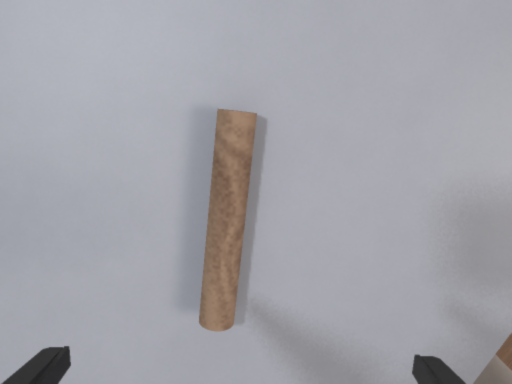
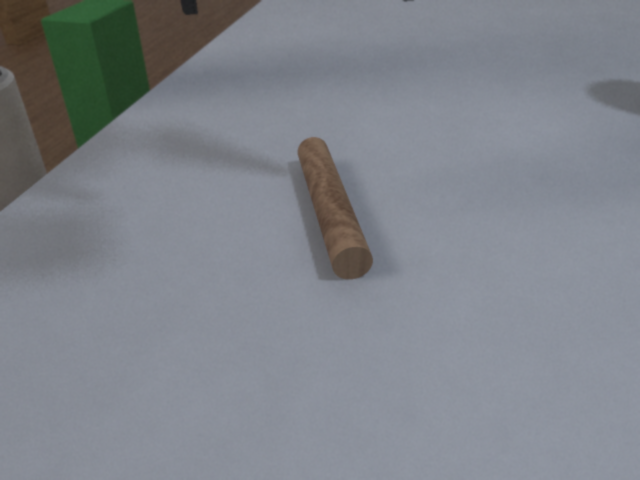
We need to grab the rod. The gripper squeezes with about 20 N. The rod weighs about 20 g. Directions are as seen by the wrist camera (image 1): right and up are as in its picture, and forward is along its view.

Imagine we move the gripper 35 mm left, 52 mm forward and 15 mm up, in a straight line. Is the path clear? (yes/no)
yes
